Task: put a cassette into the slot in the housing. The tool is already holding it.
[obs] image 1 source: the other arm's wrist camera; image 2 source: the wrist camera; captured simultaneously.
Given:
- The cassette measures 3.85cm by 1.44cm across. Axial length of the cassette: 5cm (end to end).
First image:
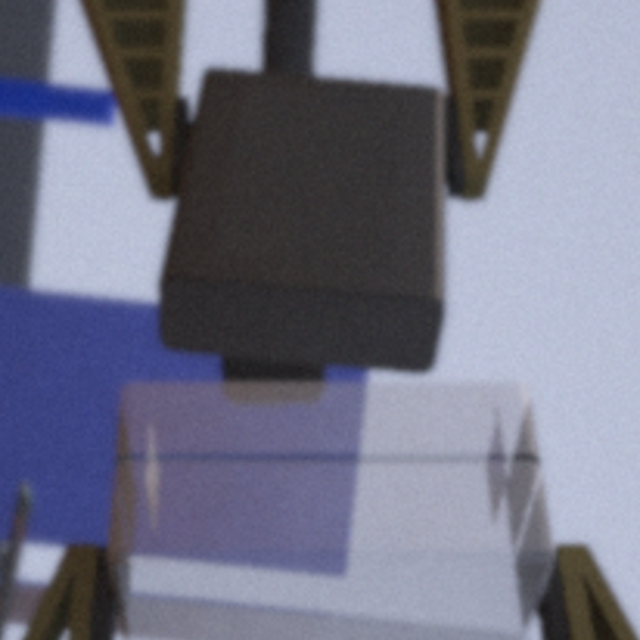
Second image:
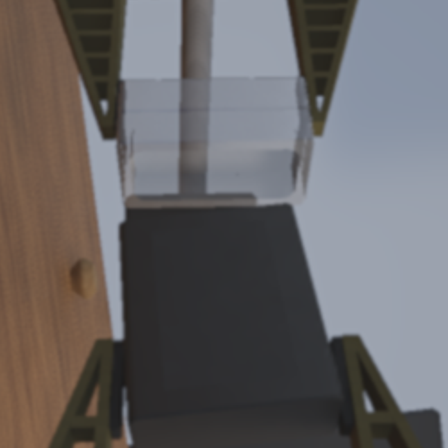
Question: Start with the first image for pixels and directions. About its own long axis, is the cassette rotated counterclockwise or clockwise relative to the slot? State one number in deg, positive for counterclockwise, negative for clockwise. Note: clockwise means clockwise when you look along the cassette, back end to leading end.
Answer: 2
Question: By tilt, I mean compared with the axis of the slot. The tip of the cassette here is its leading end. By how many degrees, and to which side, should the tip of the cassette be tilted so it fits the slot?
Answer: 5° to the right
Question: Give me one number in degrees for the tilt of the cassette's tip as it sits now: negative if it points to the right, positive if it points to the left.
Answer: +5°
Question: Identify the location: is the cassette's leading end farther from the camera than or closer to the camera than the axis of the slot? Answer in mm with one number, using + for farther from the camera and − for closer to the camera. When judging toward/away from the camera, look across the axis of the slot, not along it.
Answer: 5
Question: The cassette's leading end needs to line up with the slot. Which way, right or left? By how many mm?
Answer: 3 mm right
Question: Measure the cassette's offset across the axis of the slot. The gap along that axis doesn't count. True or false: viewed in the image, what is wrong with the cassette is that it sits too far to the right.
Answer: False
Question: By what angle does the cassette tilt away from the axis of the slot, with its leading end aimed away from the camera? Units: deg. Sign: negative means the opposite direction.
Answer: -4
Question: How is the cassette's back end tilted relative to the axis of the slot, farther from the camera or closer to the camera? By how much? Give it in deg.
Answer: 4 degrees farther
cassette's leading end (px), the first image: (299, 328)
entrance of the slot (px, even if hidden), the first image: (322, 440)
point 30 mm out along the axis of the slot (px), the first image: (317, 263)
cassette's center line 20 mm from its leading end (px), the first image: (308, 233)
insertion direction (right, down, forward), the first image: [0.00, 0.81, -0.58]
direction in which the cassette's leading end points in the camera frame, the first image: [-0.08, 0.77, -0.64]
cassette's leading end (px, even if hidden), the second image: (206, 233)
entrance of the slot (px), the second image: (214, 175)
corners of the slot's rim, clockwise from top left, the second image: (128, 151), (301, 148), (294, 198), (134, 201)
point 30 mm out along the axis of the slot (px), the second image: (218, 272)
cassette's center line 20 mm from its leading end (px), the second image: (217, 301)
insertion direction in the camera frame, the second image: [-0.01, -0.82, 0.57]
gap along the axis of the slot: 23 mm
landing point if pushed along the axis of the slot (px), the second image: (204, 160)
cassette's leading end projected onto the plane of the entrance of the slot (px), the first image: (301, 466)
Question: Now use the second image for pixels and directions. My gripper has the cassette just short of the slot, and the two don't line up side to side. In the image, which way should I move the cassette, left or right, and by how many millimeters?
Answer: Right, 2 mm
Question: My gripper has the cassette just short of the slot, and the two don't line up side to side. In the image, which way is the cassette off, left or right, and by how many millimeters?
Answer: Left, 2 mm
